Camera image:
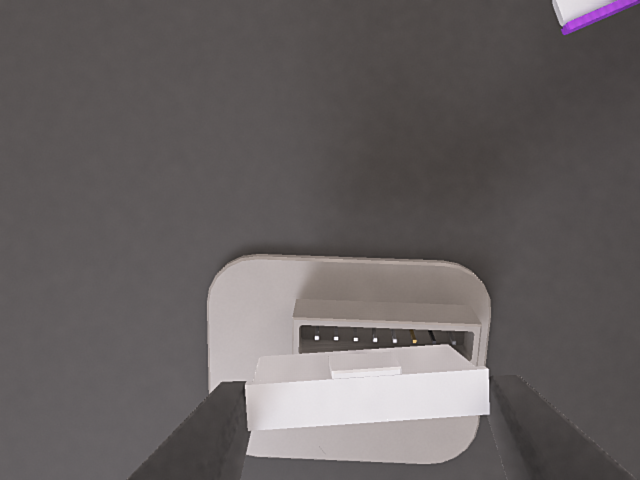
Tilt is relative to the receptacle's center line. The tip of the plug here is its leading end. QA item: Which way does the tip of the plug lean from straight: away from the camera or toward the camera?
The tip leans 12° away from the camera.
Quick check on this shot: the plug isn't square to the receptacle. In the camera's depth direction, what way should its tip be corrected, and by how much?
Toward the camera, 12°
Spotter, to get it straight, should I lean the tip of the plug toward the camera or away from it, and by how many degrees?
Toward the camera, 12°
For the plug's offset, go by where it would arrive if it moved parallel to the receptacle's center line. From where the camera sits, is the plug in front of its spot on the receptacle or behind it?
in front
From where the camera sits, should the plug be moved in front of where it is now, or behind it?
behind
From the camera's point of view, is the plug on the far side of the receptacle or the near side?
The near side
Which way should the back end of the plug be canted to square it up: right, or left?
It should be canted left.
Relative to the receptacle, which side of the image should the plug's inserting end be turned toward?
Right
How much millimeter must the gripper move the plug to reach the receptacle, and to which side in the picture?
6.6 mm to the right
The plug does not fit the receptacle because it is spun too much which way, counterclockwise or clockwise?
counterclockwise
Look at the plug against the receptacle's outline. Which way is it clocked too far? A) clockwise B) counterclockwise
B
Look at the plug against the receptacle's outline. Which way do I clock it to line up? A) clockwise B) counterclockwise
A
